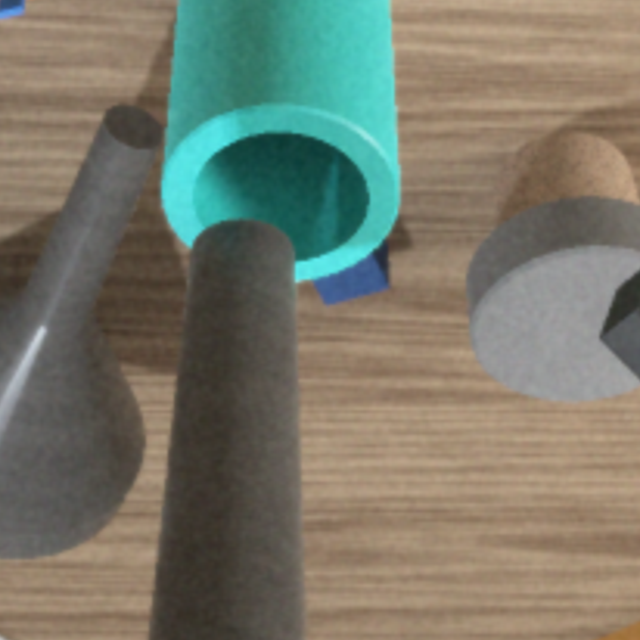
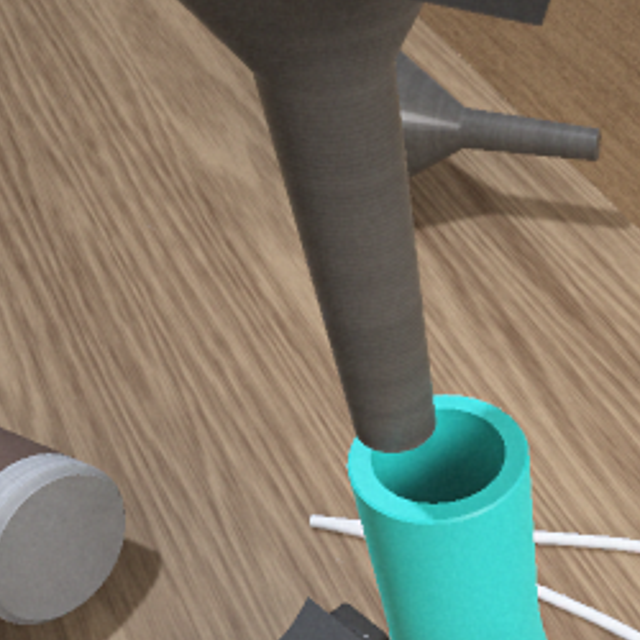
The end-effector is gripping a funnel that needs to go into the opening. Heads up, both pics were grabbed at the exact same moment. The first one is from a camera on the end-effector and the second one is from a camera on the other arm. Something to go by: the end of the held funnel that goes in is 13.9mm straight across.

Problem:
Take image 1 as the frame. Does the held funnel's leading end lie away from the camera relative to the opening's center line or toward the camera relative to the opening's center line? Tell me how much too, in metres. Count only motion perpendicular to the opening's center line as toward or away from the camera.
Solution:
0.0041 m away
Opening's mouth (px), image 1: [281, 200]
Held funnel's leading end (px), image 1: [242, 256]
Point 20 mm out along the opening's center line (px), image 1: [278, 340]
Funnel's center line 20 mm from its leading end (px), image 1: [237, 401]
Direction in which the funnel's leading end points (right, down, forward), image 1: [-0.02, -0.77, 0.64]
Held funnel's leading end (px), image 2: [395, 424]
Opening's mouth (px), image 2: [438, 454]
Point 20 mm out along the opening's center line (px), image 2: [421, 341]
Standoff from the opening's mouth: 0.0044 m
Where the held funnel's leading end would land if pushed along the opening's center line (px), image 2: [400, 447]
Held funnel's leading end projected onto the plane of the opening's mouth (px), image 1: [243, 227]
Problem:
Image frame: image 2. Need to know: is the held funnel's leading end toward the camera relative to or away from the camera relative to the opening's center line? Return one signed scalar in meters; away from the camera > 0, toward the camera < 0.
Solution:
0.0025
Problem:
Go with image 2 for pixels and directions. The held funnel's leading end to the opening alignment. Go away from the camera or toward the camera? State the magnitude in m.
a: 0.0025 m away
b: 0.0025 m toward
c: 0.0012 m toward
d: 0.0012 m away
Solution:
b
